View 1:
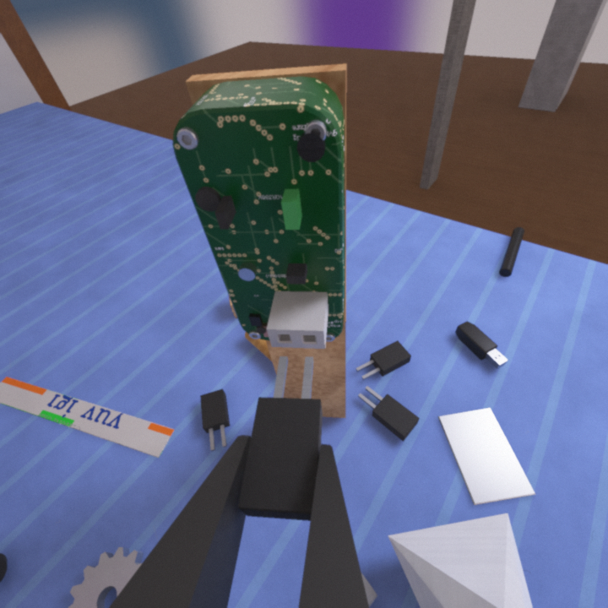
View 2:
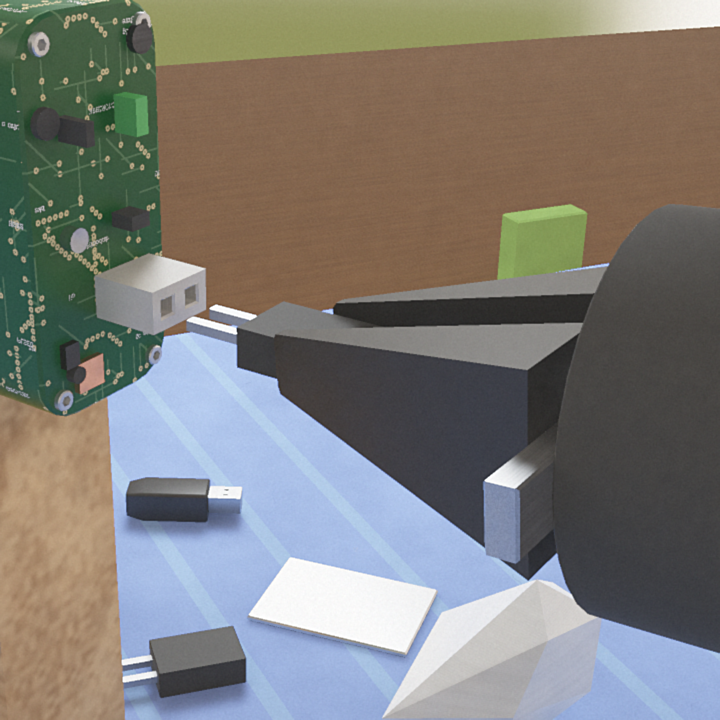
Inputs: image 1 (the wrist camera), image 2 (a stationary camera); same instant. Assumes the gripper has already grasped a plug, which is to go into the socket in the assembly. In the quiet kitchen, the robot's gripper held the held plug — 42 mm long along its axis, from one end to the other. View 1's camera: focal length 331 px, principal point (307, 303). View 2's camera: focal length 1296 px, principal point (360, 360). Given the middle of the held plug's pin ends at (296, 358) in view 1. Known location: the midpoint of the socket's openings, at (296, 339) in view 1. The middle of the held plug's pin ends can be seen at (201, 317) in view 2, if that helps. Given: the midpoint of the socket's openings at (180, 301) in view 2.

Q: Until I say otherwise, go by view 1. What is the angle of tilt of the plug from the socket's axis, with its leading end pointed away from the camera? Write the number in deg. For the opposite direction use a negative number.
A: +1

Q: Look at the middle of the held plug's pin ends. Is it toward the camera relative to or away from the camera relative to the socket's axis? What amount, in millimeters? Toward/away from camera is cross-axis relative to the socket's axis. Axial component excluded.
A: away, 2 mm

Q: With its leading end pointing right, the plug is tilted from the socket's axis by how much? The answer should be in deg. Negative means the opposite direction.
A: -1

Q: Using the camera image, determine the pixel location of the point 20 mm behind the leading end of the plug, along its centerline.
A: (289, 422)

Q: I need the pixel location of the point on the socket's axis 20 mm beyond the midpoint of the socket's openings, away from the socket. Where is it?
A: (287, 398)

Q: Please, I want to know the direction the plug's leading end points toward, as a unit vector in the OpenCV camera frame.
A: [0.08, -0.75, 0.66]

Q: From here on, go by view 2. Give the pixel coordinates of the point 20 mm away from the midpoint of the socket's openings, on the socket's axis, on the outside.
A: (255, 323)

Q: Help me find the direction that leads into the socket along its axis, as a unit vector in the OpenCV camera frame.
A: [-0.84, -0.25, 0.47]

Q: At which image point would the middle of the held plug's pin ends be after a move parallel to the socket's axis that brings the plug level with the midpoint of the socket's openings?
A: (181, 312)

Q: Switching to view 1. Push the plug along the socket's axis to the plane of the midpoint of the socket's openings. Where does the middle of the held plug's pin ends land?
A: (298, 344)

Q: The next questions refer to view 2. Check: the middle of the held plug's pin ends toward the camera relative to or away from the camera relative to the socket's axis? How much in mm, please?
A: away, 2 mm

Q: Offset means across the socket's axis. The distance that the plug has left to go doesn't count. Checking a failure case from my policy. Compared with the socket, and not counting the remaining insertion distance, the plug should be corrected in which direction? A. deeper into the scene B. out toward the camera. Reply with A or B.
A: B
